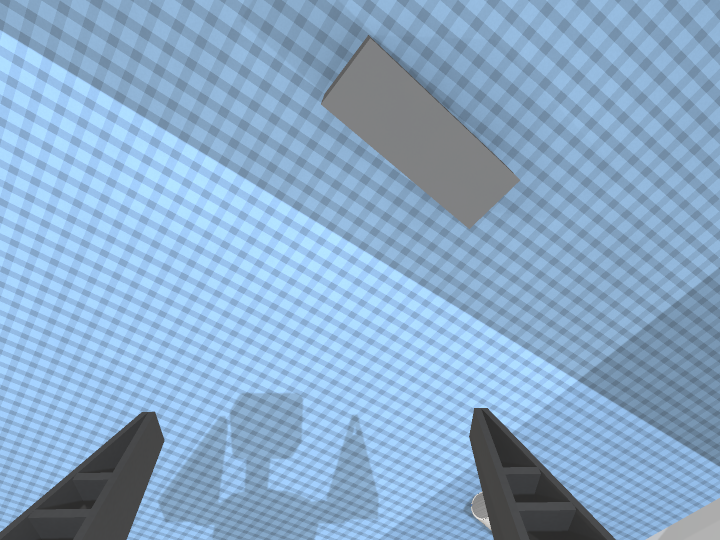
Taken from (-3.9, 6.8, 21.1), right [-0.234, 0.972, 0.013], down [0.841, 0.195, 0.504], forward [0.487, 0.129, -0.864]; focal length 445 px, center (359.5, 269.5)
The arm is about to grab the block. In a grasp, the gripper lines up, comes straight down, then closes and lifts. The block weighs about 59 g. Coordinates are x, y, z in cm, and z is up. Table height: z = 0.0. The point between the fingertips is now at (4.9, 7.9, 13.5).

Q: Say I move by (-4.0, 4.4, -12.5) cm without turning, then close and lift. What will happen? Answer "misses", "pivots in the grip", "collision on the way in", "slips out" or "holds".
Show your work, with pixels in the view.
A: Open fingertips: (362, 162) and (529, 161)
Their height above the table: 1.0 cm
Way in: clear.
The fingers overlap it by 1.6 cm from their tips.
Width at the pads: 5.8 cm
Once gripped, the pads press on it about 5° from head-on.
Weight: about 59 g
Center of mass: (421, 136), 1.9 cm horizontally from the middle of where it's gripped
The pads can hold that.
Answer: holds

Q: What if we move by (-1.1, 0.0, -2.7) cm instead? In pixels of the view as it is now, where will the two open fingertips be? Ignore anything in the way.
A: (195, 324) and (464, 321)

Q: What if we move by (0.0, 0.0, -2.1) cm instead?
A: (187, 368) and (455, 365)
